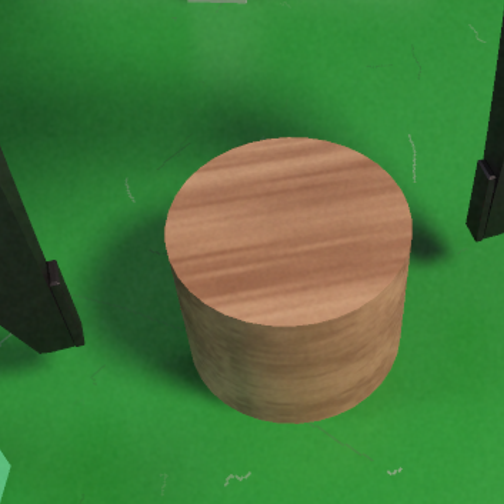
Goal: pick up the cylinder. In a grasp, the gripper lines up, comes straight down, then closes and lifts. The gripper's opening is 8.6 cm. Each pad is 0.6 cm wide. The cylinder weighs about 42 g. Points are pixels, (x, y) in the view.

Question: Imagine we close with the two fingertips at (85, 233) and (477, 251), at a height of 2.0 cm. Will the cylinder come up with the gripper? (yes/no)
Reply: yes
